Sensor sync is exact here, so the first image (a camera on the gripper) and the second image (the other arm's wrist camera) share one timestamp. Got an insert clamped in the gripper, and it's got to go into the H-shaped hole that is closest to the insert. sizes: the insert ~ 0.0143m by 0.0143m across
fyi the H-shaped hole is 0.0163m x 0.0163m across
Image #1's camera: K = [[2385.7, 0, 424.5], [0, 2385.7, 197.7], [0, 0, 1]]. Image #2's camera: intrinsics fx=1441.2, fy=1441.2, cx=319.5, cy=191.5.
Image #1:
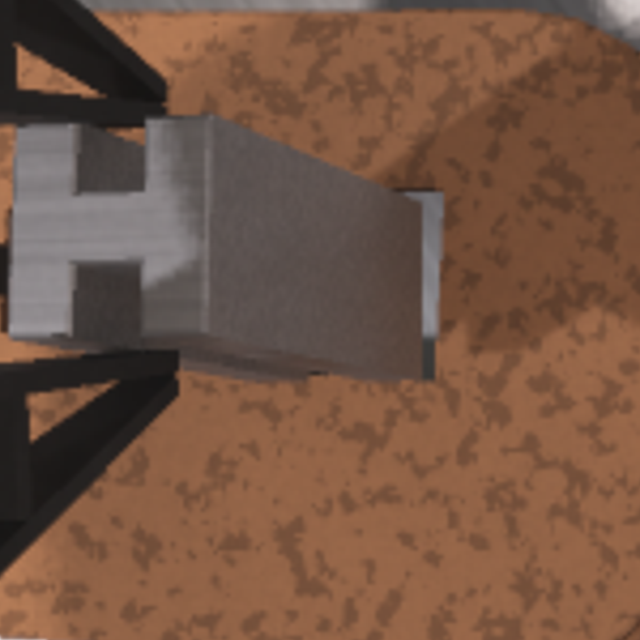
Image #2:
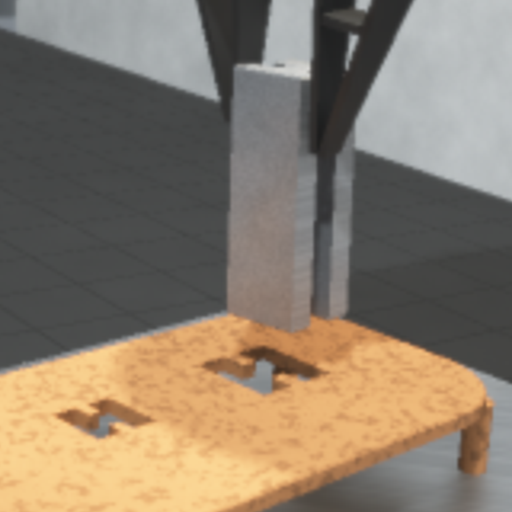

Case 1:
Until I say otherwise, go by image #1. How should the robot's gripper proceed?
Tilt the insert's rear end 2 deg toward the bottom of the picture, pivoting on its tip. Roll it 3 deg clockwise, as seen from its rear end. Shift the insert 1.1 mm toward the top of the picture and 3.1 mm away from the viewer. Then slide it straight in.
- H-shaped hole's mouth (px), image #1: (348, 281)
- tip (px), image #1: (340, 293)
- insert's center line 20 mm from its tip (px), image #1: (242, 265)
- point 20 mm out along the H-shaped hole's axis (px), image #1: (258, 264)
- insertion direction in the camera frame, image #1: [0.32, 0.10, 0.94]
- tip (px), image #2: (286, 315)
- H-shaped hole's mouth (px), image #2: (264, 369)
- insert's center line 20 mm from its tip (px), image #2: (291, 199)
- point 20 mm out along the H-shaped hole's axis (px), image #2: (272, 256)
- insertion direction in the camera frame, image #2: [-0.08, 0.97, 0.25]
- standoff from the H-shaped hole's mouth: 9.6 mm
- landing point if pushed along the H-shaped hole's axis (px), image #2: (282, 368)
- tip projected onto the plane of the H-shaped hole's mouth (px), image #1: (380, 301)
